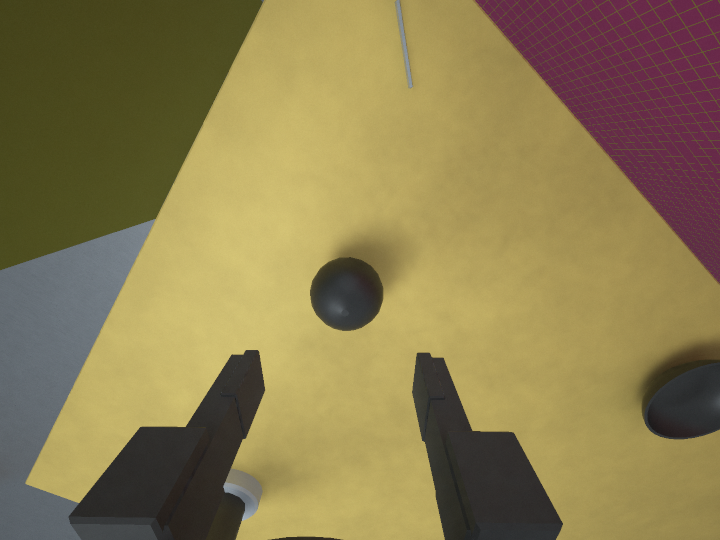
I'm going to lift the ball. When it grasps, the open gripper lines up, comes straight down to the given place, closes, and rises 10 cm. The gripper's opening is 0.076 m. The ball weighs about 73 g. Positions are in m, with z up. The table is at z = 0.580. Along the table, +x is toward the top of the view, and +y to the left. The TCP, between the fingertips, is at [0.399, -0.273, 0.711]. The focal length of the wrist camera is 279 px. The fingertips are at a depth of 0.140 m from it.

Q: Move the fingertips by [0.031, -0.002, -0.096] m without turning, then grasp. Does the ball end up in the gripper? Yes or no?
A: No
